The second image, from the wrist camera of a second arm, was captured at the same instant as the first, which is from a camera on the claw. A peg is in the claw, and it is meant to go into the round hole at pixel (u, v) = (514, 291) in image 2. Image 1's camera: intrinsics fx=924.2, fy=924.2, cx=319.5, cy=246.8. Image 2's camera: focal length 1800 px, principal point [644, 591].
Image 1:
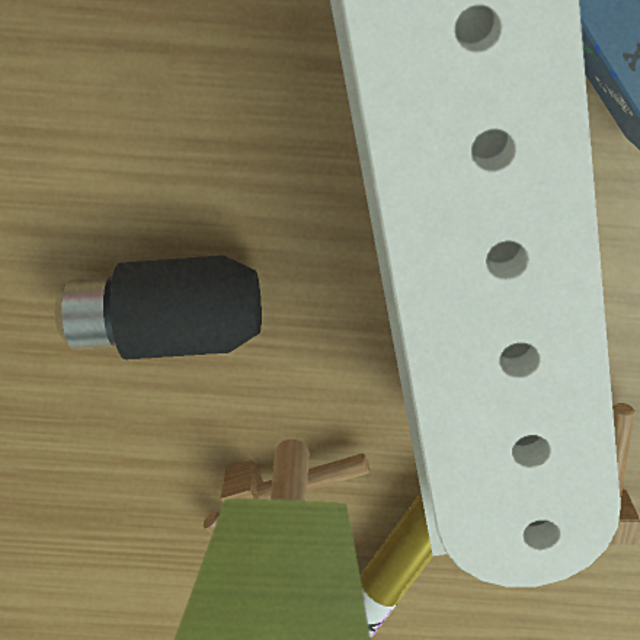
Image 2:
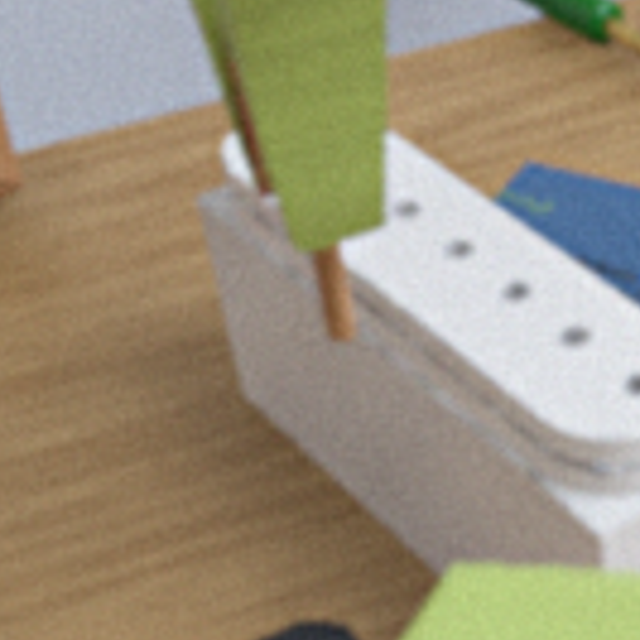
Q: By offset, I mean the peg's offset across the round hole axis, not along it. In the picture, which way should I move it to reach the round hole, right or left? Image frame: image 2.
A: right
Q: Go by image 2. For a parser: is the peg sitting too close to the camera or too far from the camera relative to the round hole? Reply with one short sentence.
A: It is too close to the camera.
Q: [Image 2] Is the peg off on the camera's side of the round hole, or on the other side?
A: the camera's side
